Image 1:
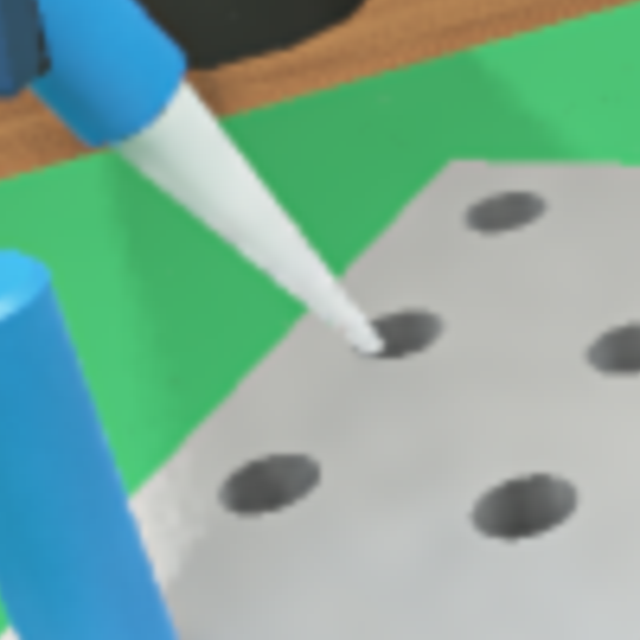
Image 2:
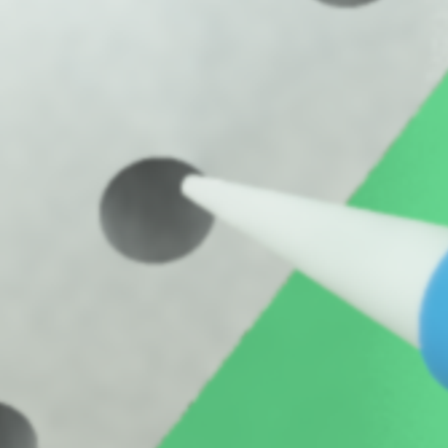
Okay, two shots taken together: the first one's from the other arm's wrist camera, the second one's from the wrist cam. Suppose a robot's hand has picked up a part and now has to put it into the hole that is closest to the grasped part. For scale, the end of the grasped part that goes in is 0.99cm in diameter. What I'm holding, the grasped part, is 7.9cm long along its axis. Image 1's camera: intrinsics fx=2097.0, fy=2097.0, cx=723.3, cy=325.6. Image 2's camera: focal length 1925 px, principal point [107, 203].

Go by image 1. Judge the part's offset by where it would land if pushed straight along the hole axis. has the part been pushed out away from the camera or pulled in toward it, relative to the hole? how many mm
pulled in toward the camera, 2.5 mm
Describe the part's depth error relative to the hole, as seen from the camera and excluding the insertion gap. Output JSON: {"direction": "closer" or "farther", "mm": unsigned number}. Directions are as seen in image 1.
{"direction": "closer", "mm": 2.5}
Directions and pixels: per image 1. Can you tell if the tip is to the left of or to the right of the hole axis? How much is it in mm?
3.0 mm left
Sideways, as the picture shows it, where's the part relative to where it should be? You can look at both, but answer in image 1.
Too far left
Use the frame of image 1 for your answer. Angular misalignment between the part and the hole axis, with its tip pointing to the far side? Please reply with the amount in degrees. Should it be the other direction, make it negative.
+9
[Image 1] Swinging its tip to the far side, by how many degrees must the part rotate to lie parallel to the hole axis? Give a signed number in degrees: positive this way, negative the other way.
-9
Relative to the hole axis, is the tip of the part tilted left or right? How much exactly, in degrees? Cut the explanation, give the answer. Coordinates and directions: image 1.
23° right
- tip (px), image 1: [373, 347]
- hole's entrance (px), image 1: [398, 334]
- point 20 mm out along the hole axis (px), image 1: [355, 173]
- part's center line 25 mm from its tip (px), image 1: [231, 199]
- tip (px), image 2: [192, 186]
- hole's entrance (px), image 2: [157, 211]
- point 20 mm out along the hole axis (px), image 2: [187, 316]
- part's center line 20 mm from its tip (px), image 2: [322, 240]
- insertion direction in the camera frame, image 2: [-0.09, -0.41, 0.91]
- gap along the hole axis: 0.6 mm
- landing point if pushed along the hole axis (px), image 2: [191, 183]
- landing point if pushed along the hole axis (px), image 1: [375, 352]
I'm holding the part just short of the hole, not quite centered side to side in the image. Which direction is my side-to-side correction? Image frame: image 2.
Leftward.
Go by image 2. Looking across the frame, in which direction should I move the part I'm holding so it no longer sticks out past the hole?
To the left.
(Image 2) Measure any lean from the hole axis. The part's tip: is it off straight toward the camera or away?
Away, by 2°.
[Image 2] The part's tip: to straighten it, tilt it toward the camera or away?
Toward, by 2°.
